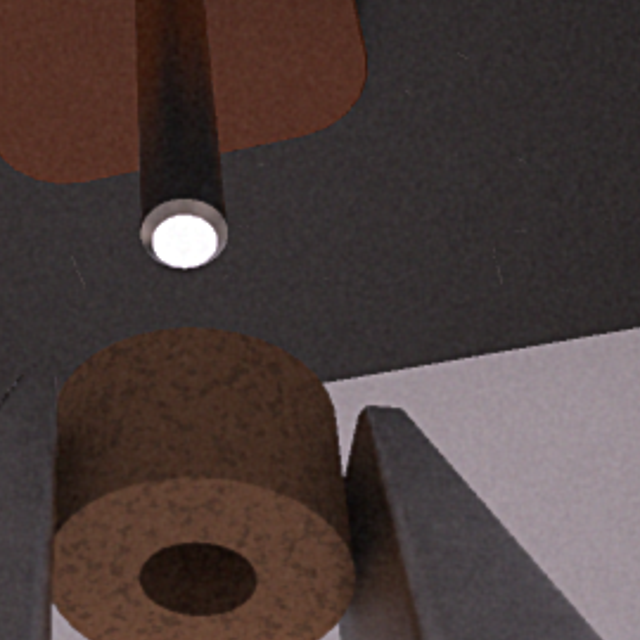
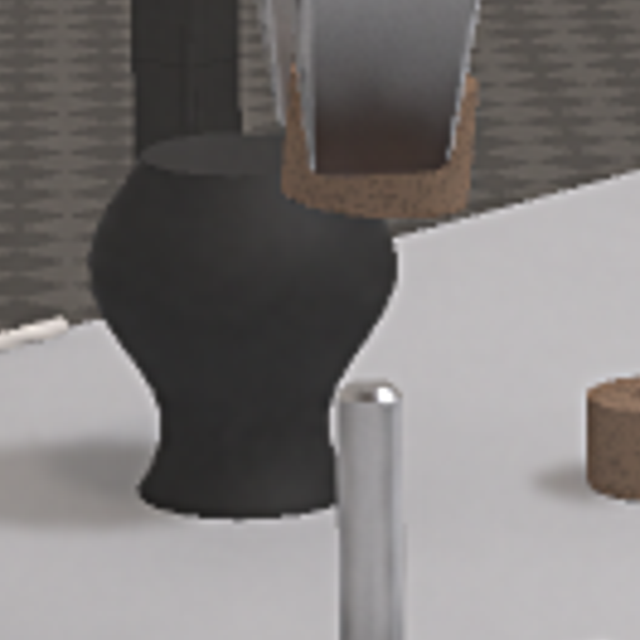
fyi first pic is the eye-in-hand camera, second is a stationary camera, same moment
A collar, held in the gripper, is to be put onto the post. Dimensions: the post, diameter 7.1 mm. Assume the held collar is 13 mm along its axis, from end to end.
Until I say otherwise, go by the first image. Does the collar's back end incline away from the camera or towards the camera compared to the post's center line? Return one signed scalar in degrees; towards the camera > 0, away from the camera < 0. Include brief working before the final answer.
Leading end at [193, 424]
10 mm back along its center line: [196, 538]
If it were straight, that would be at [199, 529]
The difference has a component of 9.9 px away from the camera
At about 10.77 px/mm, that's 9.9 / 10.77 = 0.9 mm
Its back end leans asin(0.9 / 10) = 5° that way, so its leading end points towards the camera
So: -5
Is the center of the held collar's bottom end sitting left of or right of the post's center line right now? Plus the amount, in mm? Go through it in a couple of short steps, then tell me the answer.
Leading end at [193, 424], post at [184, 241]
Gap along the axis ≈ 20.7 mm
Pushed straight on, it lands at [182, 248]
Its miss has a component of 2.5 px left
Scale that way ≈ 12.31 px/mm
Offset = 2.5 / 12.31 = 0.2 mm
So: 0.2 mm left
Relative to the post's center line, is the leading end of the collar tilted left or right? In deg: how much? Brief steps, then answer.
Leading end at [193, 424]
10 mm back along its center line: [196, 538]
If it were straight, that would be at [199, 529]
The difference has a component of 3.4 px left
At about 15.1 px/mm, that's 3.4 / 15.1 = 0.2 mm
Its back end leans asin(0.2 / 10) = 1° that way, so its leading end points right
So: 1 deg right
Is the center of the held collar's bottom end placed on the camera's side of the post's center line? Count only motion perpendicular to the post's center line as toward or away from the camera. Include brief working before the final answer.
The first image: leading end at [193, 424], post at [184, 241]
The second image: leading end at [374, 197], post at [369, 385]
Let g be the gap along the axis, d the offset away from the first image's camera, and s the offset to the right in the first image
s ≈ -0.2 mm
In the first image it looks 13.1 mm out along the axis: 0.6 g + 0.8 d = 13.1
In the second image it looks 20.0 mm out along the axis: 0.97 g + 0.08 d + 0.24 s = 20.0
Solving: g = 20.6 mm, d = 0.9 mm
So: No
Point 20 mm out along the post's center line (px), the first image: [195, 409]
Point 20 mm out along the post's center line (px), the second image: [367, 204]
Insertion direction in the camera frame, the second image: [0.01, 0.99, 0.16]
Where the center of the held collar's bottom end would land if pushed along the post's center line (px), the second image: [376, 385]
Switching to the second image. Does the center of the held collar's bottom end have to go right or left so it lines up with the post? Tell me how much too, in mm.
0.8 mm left
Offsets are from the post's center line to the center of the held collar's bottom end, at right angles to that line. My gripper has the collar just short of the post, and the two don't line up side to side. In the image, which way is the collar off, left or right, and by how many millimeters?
Right, 0.8 mm
